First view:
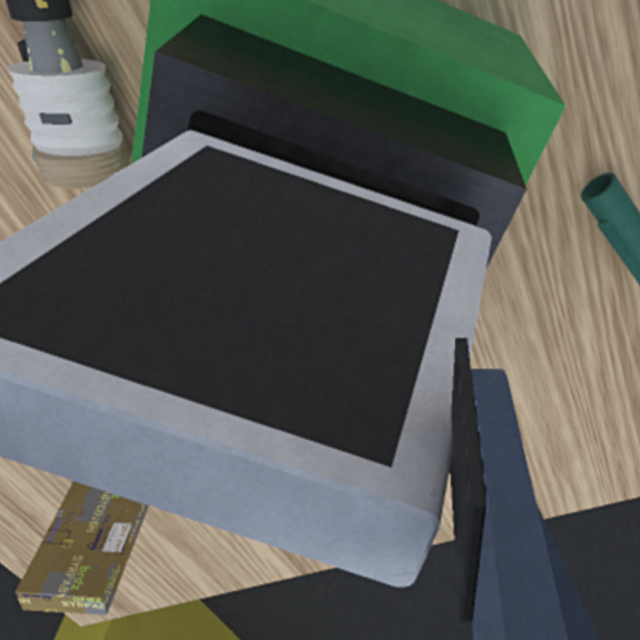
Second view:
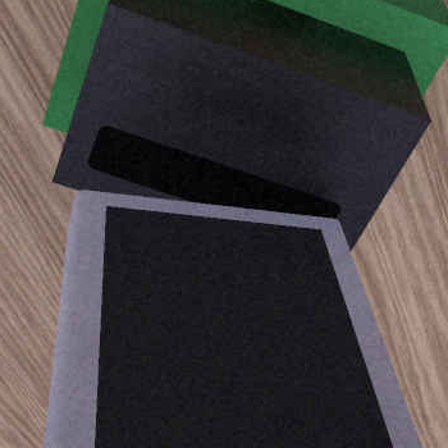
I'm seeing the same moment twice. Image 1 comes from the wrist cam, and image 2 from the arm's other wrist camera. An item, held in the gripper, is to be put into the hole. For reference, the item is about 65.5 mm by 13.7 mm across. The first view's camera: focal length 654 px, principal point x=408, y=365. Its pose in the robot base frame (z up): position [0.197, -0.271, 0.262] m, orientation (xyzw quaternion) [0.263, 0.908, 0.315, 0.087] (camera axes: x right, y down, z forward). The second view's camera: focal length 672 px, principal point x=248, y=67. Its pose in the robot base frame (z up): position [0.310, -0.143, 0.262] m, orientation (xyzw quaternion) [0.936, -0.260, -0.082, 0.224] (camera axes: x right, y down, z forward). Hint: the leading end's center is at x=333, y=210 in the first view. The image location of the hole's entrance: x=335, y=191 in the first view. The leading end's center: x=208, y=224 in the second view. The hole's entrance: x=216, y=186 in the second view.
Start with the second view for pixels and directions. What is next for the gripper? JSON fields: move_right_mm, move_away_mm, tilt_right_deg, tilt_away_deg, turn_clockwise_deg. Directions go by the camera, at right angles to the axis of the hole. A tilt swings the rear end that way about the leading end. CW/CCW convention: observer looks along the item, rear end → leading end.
{"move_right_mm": 0.5, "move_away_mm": -1.5, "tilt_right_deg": -11, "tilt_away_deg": -2, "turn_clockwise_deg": 5}

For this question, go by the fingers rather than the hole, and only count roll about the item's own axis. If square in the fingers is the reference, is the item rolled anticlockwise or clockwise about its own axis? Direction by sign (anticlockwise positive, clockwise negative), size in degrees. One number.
-16

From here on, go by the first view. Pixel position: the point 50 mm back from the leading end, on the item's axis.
x=241, y=336

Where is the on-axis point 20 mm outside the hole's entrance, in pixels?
x=327, y=231

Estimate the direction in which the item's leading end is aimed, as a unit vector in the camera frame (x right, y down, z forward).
[0.17, -0.56, 0.81]

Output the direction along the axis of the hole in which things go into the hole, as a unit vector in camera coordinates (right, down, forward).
[-0.01, -0.62, 0.79]

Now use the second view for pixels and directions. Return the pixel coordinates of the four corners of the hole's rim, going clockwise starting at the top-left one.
x=100, y=123, x=344, y=205, x=321, y=244, x=85, y=167

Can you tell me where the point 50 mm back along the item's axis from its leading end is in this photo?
x=235, y=421

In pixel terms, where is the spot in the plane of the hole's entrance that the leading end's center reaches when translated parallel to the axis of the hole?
x=213, y=190

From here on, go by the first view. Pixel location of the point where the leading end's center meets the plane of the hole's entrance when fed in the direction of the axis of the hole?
x=338, y=184
